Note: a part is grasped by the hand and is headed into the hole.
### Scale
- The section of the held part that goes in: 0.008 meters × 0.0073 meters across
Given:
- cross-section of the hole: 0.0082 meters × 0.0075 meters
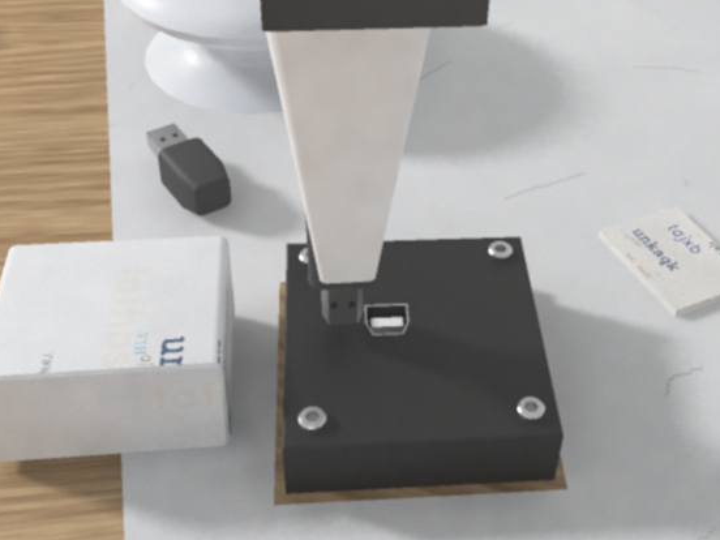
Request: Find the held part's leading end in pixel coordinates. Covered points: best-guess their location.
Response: (342, 311)

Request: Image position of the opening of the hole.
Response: (387, 319)

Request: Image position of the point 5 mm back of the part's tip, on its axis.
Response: (341, 294)

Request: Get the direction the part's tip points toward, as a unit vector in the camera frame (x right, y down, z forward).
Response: [-0.03, 0.78, 0.62]

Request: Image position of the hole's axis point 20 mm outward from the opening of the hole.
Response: (388, 249)

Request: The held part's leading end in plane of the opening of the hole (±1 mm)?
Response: no

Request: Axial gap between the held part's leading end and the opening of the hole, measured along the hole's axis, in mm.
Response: 3.9 mm

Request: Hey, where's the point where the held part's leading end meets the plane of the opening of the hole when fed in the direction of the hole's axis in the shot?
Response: (342, 324)

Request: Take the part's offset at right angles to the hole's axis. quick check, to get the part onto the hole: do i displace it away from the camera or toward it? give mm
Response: away from the camera, 1.4 mm

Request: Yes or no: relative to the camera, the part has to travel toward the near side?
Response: No
